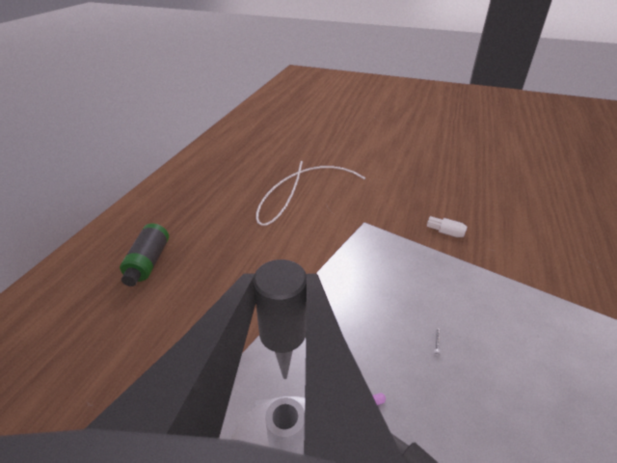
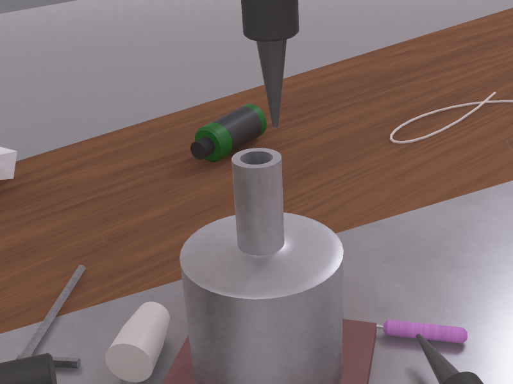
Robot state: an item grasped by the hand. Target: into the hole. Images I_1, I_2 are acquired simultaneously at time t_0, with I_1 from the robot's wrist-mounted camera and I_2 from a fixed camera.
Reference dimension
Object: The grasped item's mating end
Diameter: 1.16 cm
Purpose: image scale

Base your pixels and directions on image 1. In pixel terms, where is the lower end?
(285, 377)
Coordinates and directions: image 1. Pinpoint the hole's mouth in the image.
(285, 416)
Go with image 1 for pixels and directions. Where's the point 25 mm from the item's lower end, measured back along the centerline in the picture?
(283, 347)
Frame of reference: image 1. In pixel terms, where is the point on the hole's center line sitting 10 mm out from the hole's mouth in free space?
(284, 405)
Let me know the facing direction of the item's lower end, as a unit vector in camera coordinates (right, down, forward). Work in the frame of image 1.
[-0.01, 0.75, 0.66]
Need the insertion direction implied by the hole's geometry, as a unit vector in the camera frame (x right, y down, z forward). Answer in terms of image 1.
[0.00, 0.78, 0.63]
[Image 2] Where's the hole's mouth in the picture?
(256, 157)
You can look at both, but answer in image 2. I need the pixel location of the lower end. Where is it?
(275, 126)
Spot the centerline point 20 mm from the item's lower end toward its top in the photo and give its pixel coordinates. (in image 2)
(273, 76)
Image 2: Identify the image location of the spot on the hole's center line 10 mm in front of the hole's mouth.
(255, 132)
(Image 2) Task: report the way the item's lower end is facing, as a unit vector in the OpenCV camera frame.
[0.06, 0.87, 0.48]
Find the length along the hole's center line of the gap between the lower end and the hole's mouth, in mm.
6.5 mm
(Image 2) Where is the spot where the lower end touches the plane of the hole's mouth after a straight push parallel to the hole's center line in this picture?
(276, 142)
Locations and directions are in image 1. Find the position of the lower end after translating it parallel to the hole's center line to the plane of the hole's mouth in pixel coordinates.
(285, 384)
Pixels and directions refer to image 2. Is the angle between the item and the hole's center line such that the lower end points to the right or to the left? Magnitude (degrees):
Right, 1°
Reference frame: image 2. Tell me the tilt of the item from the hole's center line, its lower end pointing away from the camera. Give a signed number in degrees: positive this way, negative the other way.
+2
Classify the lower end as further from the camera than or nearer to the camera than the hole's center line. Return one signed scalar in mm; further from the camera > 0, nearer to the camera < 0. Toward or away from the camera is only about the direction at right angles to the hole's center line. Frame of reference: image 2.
+14.1
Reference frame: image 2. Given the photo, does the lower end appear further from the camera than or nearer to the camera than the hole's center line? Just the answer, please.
Further
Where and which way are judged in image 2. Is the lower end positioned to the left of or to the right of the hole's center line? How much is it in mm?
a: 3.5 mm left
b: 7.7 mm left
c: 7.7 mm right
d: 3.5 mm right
c
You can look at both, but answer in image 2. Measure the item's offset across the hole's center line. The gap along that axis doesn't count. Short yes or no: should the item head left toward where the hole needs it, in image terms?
Yes
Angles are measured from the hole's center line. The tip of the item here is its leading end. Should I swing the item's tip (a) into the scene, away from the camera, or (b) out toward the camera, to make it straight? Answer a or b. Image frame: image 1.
b
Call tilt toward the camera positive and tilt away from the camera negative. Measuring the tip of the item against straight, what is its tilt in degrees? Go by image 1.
-2°
